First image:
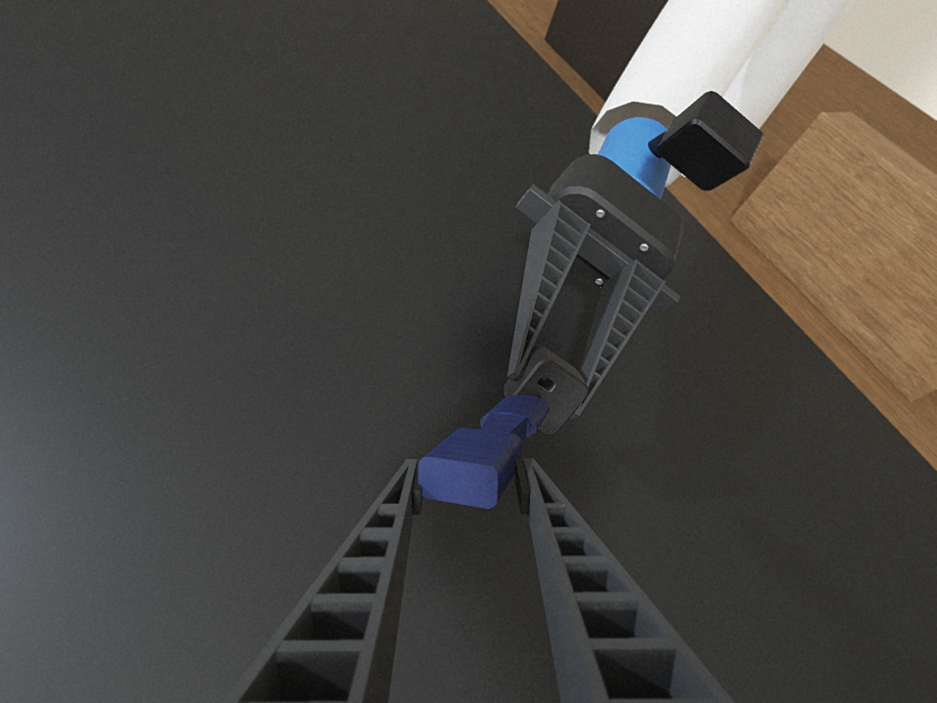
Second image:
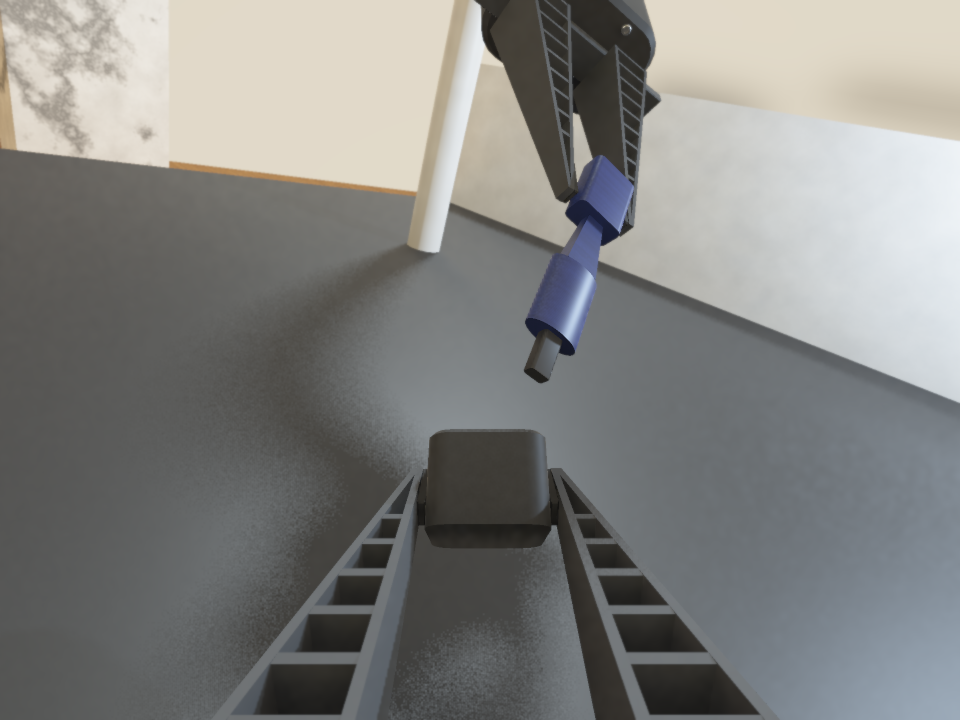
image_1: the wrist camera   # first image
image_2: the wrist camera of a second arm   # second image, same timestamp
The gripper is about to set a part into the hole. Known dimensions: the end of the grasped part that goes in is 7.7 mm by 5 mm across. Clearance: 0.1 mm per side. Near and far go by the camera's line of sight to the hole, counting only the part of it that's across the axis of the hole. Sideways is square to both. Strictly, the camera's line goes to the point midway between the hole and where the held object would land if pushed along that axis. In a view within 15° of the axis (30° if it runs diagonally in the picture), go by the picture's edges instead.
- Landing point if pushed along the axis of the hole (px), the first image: (525, 380)
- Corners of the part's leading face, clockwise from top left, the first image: (523, 392), (540, 393), (540, 405), (522, 403)

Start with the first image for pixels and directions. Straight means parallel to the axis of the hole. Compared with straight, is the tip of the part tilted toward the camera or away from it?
The tip is tilted 16° away from the camera.

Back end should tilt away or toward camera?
away

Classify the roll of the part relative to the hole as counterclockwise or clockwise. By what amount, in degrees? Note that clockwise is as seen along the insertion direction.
35 deg counterclockwise
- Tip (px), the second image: (536, 375)
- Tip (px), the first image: (531, 398)
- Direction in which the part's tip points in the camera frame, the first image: [0.31, -0.12, 0.94]
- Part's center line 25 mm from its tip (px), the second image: (558, 314)
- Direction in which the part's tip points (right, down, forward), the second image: [-0.35, 0.79, -0.51]
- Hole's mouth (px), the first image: (546, 383)
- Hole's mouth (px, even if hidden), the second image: (507, 442)
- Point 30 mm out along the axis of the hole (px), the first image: (558, 408)

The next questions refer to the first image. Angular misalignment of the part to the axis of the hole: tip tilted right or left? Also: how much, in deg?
14 deg right

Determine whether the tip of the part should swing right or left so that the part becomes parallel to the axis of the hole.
Left

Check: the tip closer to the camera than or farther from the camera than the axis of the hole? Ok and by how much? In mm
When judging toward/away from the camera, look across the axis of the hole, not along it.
5.5 mm closer

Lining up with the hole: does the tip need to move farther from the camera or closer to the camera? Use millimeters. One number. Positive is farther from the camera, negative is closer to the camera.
5.5
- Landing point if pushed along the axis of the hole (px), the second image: (540, 447)

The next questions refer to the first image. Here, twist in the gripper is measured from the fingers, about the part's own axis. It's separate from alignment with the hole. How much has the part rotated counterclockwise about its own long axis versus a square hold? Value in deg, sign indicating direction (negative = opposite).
-2
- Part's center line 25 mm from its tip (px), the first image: (519, 412)

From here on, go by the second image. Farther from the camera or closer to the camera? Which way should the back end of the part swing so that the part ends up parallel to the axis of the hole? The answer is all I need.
Closer

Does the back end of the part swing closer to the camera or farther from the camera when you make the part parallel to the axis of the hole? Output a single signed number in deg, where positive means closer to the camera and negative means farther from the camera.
5
